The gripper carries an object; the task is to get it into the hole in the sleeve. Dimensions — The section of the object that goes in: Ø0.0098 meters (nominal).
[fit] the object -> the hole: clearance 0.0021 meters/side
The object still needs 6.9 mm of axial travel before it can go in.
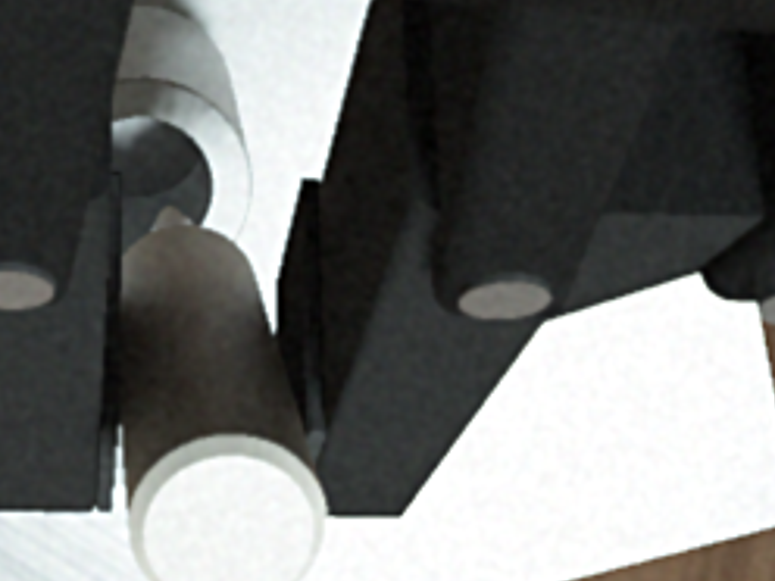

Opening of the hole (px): (141, 188)
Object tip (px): (169, 216)
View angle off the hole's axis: 16°
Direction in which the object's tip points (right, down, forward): [-0.01, -0.38, 0.92]
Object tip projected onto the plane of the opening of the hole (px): (168, 195)
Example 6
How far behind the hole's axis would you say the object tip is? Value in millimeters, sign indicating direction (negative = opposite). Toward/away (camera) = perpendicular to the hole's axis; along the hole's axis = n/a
0.8
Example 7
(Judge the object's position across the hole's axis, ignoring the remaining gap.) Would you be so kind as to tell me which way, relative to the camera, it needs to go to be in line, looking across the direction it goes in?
Toward the camera
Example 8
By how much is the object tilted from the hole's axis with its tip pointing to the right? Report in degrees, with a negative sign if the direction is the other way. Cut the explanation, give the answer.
-2
